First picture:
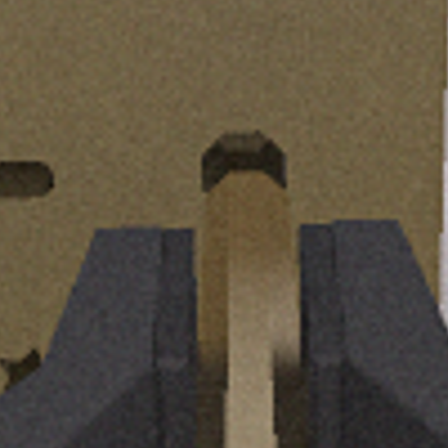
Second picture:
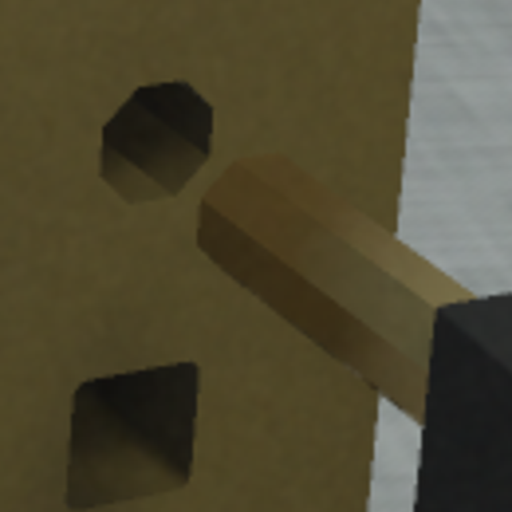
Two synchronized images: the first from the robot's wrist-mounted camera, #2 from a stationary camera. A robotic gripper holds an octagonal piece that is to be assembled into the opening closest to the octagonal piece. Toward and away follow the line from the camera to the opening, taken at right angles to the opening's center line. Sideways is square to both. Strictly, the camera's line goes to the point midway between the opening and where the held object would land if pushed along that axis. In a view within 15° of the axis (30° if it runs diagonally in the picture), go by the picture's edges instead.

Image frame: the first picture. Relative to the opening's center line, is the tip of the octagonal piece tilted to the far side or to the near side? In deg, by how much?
0°
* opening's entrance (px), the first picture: [243, 172]
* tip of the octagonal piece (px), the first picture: [246, 212]
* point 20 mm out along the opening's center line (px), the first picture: [245, 253]
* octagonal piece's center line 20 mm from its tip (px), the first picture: [248, 301]
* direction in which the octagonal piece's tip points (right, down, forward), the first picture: [0.04, -0.50, 0.86]
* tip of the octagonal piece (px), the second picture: [251, 212]
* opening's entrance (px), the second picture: [156, 142]
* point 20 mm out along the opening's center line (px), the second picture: [340, 282]
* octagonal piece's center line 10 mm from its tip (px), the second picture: [346, 284]
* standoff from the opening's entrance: 10 mm
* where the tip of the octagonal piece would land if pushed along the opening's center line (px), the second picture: [159, 142]
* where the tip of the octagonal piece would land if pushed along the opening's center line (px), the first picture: [245, 172]
